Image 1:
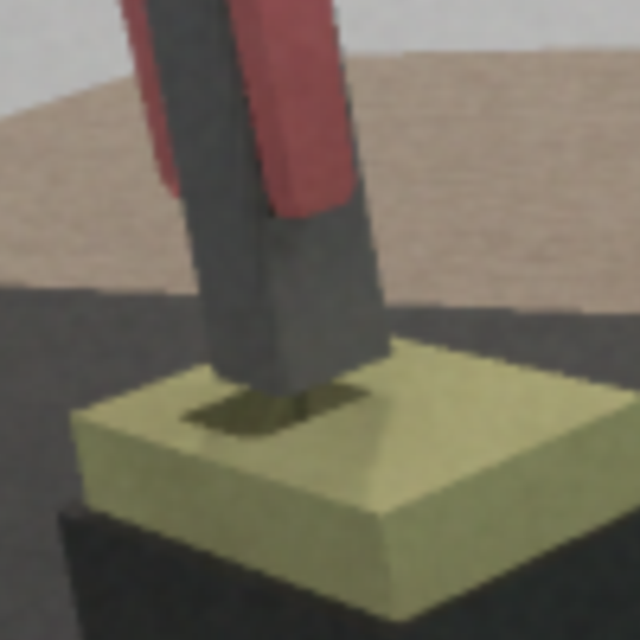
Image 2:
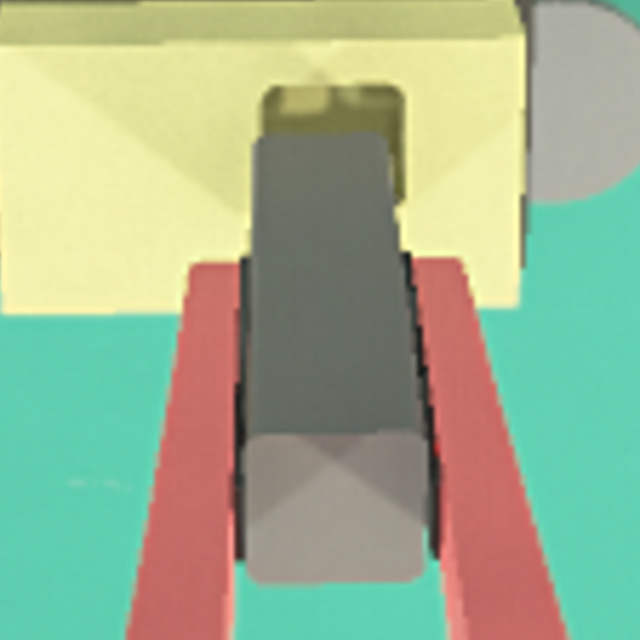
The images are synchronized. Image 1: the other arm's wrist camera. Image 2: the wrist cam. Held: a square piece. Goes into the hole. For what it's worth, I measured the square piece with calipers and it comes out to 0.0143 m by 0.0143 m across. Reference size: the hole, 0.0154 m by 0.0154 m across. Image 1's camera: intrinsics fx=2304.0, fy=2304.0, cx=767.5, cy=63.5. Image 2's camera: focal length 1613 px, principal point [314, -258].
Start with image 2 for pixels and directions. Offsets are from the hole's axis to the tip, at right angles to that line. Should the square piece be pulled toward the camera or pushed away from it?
pulled

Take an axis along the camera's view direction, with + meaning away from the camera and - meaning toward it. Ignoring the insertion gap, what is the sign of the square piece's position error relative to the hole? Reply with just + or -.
+

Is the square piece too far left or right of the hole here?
left
